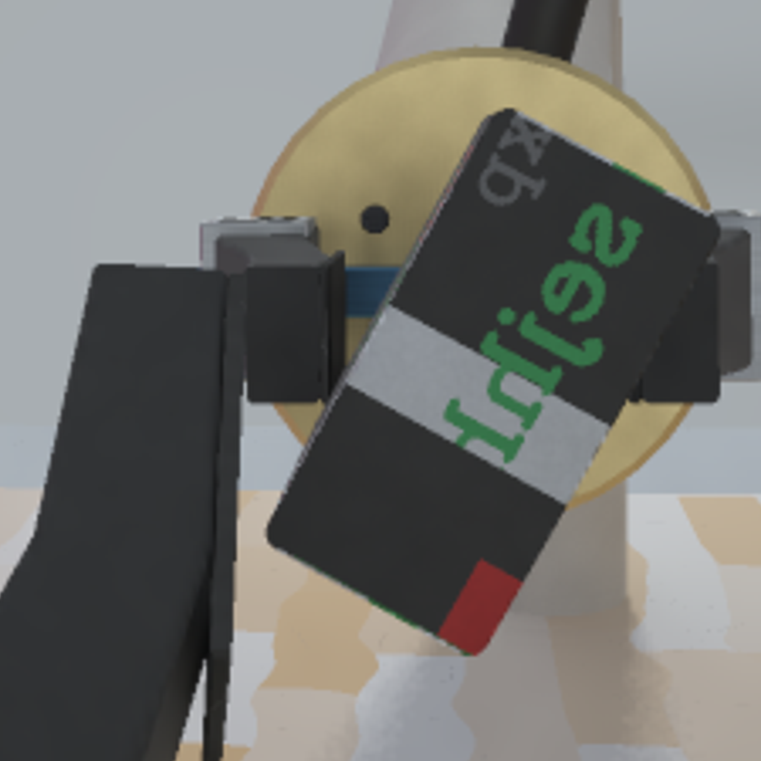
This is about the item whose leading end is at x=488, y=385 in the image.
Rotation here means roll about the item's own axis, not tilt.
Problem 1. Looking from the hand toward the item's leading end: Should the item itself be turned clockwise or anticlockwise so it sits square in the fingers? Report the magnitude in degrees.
clockwise, 30 degrees

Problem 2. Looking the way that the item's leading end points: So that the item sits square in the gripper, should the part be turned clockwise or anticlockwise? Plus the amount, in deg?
clockwise, 30 degrees

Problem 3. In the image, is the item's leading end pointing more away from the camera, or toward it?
toward

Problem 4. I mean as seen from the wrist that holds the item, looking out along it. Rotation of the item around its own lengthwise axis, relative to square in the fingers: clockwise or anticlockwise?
anticlockwise
